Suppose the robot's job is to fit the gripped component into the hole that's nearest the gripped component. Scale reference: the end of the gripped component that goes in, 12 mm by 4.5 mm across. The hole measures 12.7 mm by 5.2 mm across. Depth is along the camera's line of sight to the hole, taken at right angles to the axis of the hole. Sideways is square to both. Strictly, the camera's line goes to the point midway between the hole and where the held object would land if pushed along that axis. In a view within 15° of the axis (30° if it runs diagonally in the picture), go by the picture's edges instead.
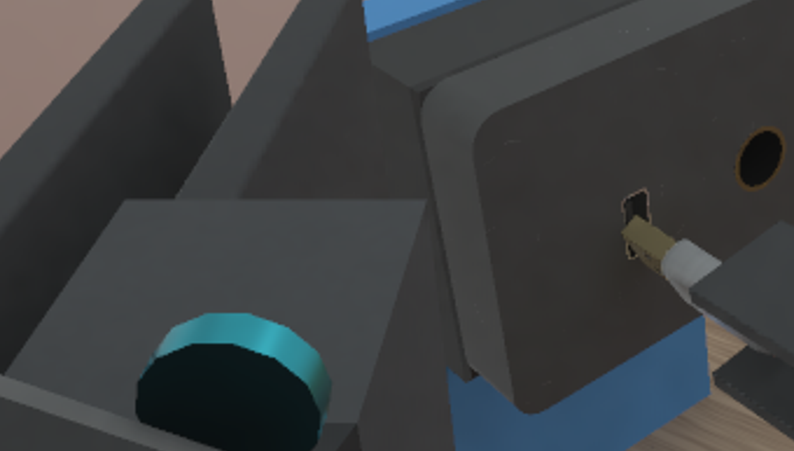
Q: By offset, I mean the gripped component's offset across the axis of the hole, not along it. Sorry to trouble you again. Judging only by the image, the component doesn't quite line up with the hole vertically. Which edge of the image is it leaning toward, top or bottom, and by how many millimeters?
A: Bottom, 2.1 mm
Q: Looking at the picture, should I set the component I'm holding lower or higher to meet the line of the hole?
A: higher
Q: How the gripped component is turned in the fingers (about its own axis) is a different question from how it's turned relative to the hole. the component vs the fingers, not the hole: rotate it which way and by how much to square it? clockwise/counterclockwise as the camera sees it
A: clockwise, 20°
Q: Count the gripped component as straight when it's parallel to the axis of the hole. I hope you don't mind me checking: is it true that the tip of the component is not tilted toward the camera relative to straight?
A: No
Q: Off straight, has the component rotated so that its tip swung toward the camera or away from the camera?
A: Toward the camera
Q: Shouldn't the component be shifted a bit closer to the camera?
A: Yes
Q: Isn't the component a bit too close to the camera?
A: No
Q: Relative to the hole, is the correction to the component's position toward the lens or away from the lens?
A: Toward the lens
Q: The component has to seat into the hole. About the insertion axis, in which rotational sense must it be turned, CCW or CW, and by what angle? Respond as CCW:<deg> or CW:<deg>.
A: CW:28
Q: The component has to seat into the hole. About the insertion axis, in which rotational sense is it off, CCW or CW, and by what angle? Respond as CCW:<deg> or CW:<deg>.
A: CCW:28
